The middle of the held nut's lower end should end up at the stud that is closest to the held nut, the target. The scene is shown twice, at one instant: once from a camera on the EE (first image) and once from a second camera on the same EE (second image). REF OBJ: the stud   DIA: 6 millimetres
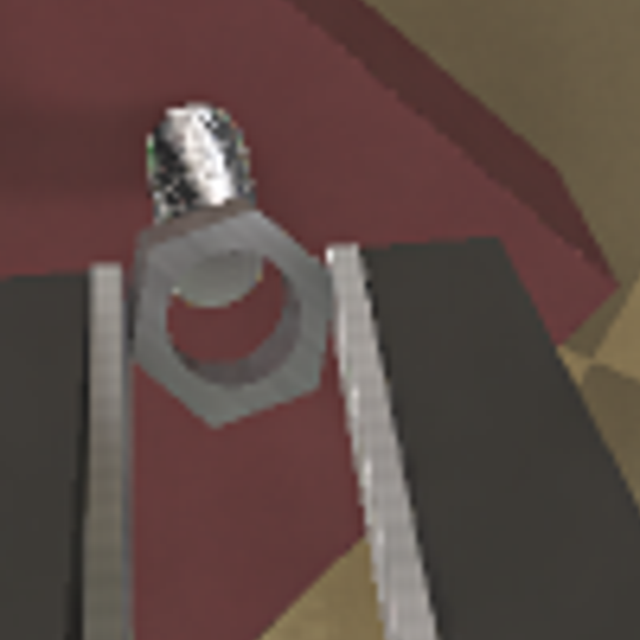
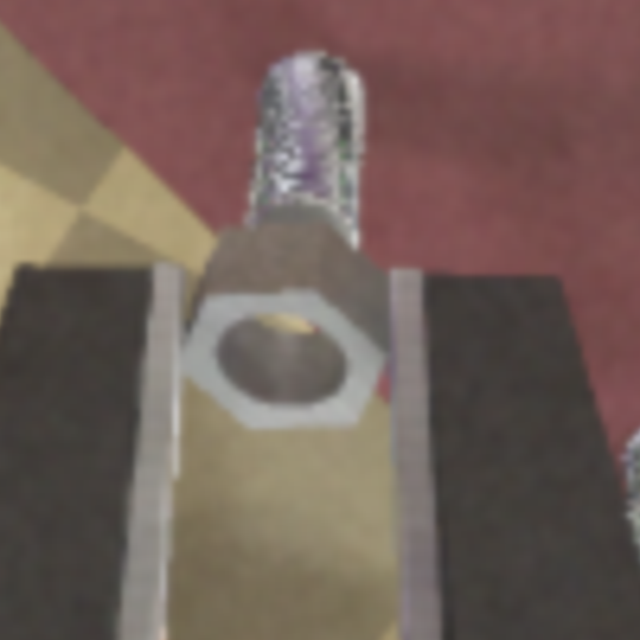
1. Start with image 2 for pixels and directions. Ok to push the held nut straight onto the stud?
Not yet. Tilt the held nut's back end 5.2° to the right and 13.9° nearer to the camera, pivoting on its leading end. Then push it straight on.
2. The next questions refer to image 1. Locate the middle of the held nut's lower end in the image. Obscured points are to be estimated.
(219, 298)
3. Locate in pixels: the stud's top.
(212, 260)
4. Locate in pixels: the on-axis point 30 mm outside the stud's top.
(256, 568)
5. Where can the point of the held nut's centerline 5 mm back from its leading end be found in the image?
(233, 318)
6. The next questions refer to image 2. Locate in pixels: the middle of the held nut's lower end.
(296, 287)
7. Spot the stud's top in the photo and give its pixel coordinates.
(301, 244)
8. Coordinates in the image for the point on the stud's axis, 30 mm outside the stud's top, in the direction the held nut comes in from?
(276, 608)
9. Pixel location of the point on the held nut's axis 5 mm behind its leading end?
(281, 359)
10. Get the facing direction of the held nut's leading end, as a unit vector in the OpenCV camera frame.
[0.15, -0.58, 0.80]
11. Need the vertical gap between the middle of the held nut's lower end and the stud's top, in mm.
4.4
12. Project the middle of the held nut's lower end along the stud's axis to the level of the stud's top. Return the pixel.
(299, 241)
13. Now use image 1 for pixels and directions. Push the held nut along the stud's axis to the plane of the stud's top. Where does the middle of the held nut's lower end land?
(214, 262)
